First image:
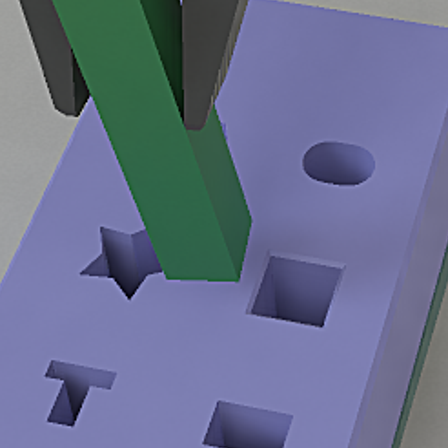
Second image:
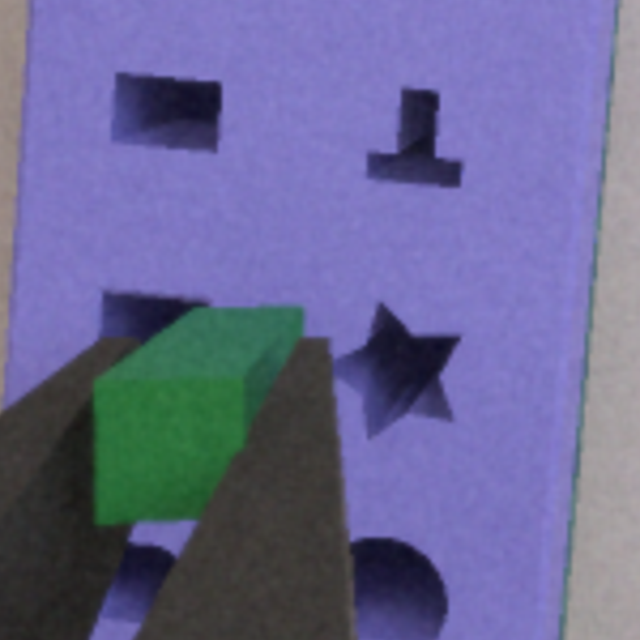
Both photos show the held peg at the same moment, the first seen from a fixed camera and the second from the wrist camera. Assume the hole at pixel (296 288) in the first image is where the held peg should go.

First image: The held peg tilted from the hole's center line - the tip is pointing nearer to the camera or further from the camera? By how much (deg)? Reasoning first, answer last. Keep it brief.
If it were straight, the held peg would be seen about 39° from end-on
It's seen about 37° from end-on
Its tail end leans 39 - 37 = 2° nearer to the camera, so its tip points further from the camera
So: further, 2 degrees
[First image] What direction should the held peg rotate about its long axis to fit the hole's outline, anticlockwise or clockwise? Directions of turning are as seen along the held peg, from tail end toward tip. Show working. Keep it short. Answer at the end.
Across its tip, its midline runs from (173, 248) to (245, 250)
Matched to the hole, that would run from (174, 245) to (245, 253)
So it's rolled about 6° anticlockwise
So: clockwise
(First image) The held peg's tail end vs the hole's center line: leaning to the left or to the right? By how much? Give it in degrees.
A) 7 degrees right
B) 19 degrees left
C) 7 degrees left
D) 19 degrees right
C
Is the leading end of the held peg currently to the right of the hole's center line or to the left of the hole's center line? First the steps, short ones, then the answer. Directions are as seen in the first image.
Tip at (209, 249), hole at (296, 288)
Gap along the axis ≈ 7.6 mm
Pushed straight in, it lands at (214, 282)
Its miss has a component of 80.8 px to the left
Scale that way ≈ 6.95 px/mm
Offset = 80.8 / 6.95 = 11.6 mm
So: left
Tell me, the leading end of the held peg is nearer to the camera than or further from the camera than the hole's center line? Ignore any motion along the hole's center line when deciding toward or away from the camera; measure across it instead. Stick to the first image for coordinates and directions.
further
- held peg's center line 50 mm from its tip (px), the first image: (122, 12)
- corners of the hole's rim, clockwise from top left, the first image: (270, 253), (341, 265), (322, 324), (249, 311)
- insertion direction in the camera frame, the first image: [0.00, 0.68, 0.74]
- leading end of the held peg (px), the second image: (251, 359)
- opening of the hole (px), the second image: (149, 350)
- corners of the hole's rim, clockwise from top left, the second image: (100, 293), (206, 303), (199, 406), (93, 397)
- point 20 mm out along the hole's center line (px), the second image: (94, 390)
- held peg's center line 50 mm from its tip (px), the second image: (185, 433)
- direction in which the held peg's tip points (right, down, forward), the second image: [-0.14, -0.03, 0.99]
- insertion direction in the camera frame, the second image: [-0.03, -0.11, 0.99]
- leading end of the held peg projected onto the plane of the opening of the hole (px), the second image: (267, 345)
